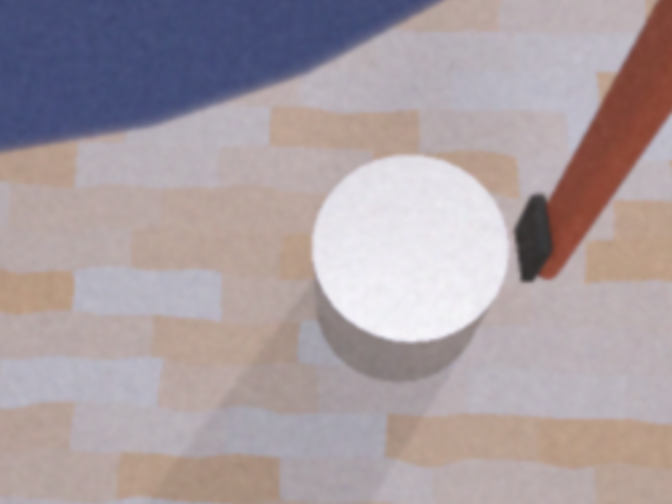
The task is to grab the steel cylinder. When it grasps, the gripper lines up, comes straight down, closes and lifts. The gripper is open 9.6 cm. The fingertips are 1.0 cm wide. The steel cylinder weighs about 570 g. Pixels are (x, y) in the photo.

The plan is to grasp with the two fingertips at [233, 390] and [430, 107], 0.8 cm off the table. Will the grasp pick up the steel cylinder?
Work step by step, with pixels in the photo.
Way in: clear.
The fingers overlap it by 3.7 cm from their tips.
They only catch its edge, so the first finger pushes it aside.
Answer: No
